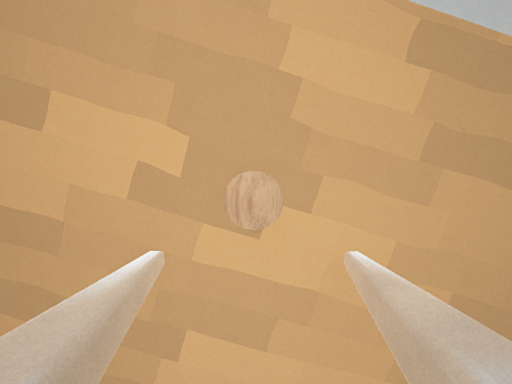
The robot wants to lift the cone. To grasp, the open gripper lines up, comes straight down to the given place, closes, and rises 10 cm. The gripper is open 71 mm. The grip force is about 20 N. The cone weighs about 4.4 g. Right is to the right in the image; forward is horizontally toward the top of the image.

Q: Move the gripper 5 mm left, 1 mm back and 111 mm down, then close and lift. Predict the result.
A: It slips out of the fingers as they lift.

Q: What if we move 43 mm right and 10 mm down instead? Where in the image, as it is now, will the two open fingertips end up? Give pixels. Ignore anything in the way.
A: (271, 248) and (438, 249)

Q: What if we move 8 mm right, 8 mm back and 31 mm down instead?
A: (198, 248) and (344, 248)

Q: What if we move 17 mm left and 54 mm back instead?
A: (131, 378) and (298, 378)

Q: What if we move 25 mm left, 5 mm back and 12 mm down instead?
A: (113, 256) and (278, 257)

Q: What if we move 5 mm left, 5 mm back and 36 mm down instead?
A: (173, 238) and (314, 238)

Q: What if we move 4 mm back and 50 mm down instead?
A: (188, 228) and (320, 229)
